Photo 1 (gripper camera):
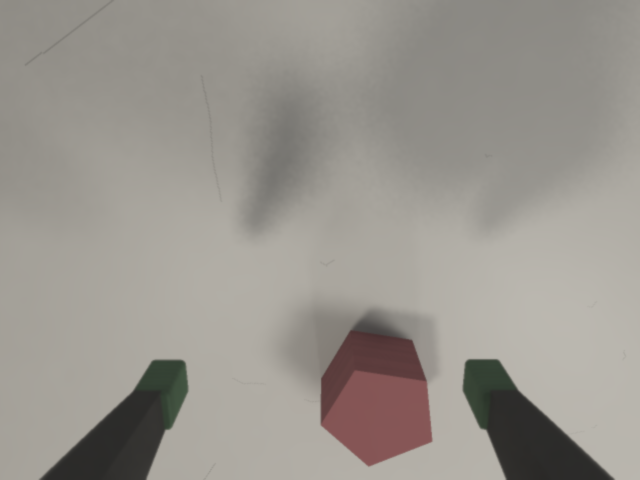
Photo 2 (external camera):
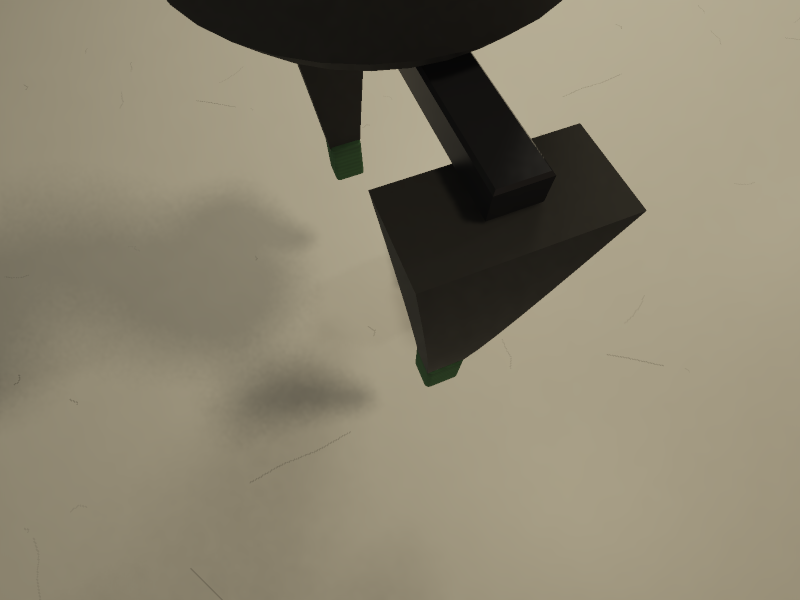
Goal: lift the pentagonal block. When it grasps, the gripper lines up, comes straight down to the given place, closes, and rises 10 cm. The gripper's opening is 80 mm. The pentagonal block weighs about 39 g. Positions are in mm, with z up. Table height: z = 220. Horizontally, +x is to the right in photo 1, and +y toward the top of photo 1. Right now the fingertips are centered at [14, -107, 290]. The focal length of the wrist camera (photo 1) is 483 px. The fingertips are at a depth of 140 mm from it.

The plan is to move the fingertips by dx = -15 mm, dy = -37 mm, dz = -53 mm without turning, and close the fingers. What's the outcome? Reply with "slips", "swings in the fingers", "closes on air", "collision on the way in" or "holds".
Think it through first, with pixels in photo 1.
Open fingertips: [193, 380] and [384, 380]
Their height above the table: 17 mm
Way in: a finger hits the pentagonal block at [410, 414].
Answer: collision on the way in

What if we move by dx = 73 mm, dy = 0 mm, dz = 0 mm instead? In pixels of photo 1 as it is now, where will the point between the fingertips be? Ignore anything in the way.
[575, 377]

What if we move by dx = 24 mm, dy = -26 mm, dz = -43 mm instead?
[386, 371]

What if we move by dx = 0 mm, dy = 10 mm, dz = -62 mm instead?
[324, 268]
